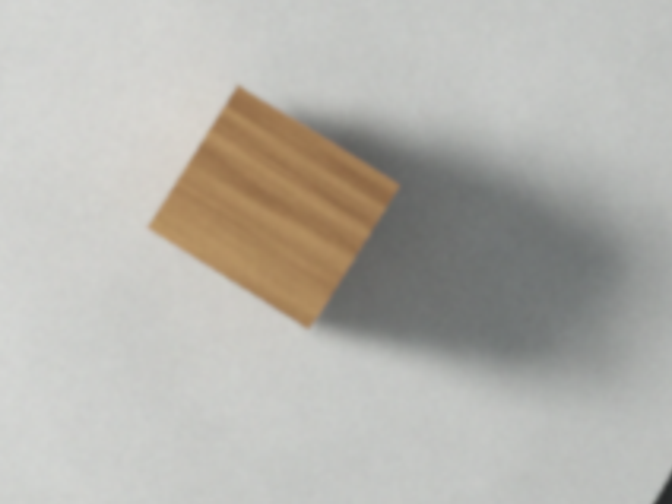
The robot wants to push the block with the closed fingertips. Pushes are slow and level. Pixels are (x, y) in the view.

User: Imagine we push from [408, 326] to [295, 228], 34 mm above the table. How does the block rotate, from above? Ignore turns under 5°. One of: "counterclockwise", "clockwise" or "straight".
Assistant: straight
